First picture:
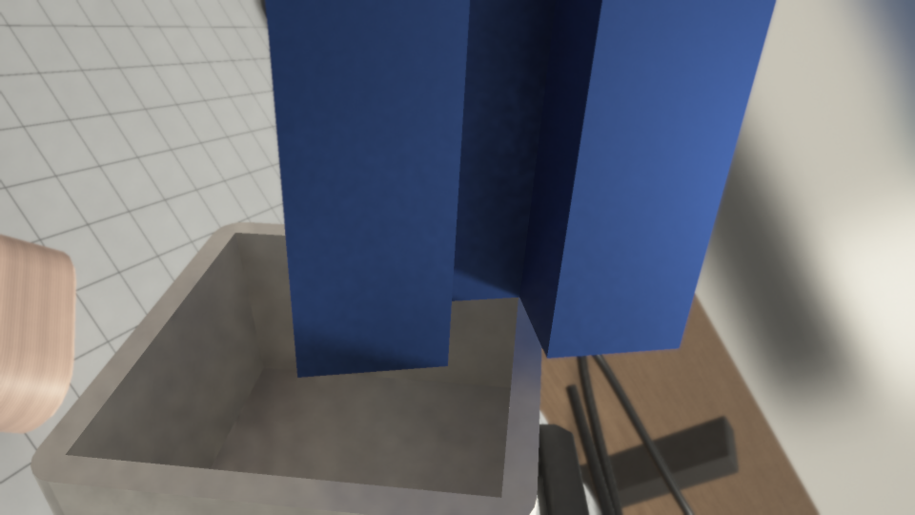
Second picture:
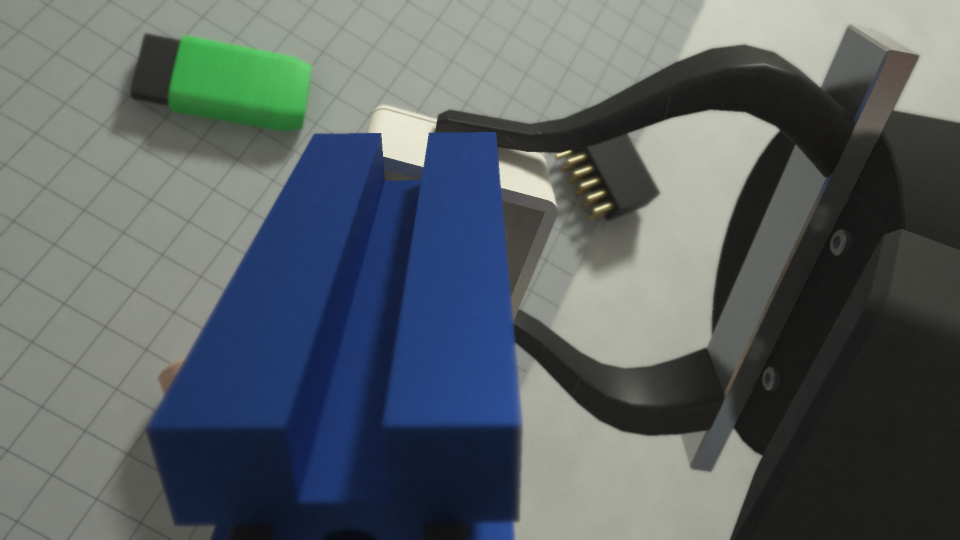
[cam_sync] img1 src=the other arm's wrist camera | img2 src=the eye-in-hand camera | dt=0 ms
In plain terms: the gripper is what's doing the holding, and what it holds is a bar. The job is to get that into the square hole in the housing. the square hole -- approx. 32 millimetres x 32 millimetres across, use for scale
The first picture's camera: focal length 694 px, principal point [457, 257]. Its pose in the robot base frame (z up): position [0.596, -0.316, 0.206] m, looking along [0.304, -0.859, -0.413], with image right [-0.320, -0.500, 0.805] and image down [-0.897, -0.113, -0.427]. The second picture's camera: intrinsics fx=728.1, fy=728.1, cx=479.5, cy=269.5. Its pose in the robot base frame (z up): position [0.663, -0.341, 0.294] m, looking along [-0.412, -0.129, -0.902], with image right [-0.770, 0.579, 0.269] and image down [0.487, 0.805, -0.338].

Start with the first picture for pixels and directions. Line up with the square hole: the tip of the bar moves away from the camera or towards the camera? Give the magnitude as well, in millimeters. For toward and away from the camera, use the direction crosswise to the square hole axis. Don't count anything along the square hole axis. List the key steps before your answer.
The first picture: leading end at [462, 260], square hole at [336, 333]
The second picture: leading end at [409, 215], square hole at [436, 262]
Let g be the gap along the axis, d the offset away from the first picture's camera, and s the offset to the right in the first picture
s ≈ 12.0 mm
In the first picture it looks 5.1 mm out along the axis: 0.78 g + 0.62 d - 0.07 s = 5.1
In the second picture it looks -5.1 mm across the axis (right is positive): -1.0 d = -5.1
Solving: g = 3.6 mm, d = 5.1 mm
So: towards, 5.1 mm
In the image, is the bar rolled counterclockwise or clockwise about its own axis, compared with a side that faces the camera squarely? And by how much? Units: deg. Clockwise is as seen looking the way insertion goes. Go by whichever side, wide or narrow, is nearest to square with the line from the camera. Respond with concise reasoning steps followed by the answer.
Across its leading end, its midline runs from [300, 267] to [611, 252]
Square to the camera, that would run from [304, 249] to [620, 270]
So it's rolled about 13° counterclockwise
So: counterclockwise, 13°
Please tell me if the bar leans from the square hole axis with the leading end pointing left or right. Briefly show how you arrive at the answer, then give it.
Leading end at [462, 260]
20 mm back along its center line: [476, 46]
If it were straight, that would be at [461, 47]
The difference has a component of 15.8 px right
At about 12.52 px/mm, that's 15.8 / 12.52 = 1.3 mm
Its rear end leans asin(1.3 / 20) = 4° that way, so its leading end points left
So: left
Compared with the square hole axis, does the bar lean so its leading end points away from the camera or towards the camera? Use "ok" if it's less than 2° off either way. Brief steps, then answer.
Leading end at [462, 260]
20 mm back along its center line: [476, 46]
If it were straight, that would be at [461, 47]
The difference has a component of 1.6 px away from the camera
At about 3.89 px/mm, that's 1.6 / 3.89 = 0.4 mm
Its rear end leans asin(0.4 / 20) = 1° that way, so its leading end points towards the camera
So: ok
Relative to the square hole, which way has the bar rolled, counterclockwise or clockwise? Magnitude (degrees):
counterclockwise, 17°
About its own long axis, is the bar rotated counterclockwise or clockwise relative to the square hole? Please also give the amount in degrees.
counterclockwise, 17°
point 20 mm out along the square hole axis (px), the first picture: [309, 122]
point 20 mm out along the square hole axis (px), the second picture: [433, 327]
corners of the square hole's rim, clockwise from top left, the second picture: [371, 166], [545, 211], [491, 344], [336, 309]
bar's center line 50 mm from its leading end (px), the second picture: [377, 400]
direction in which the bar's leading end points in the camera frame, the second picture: [-0.01, -0.49, 0.87]
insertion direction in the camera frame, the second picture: [-0.03, -0.55, 0.84]
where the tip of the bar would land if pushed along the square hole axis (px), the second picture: [410, 205]
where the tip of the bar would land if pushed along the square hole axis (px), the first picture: [462, 291]
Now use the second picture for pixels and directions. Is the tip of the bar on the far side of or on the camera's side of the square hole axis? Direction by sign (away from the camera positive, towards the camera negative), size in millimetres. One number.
-11.8
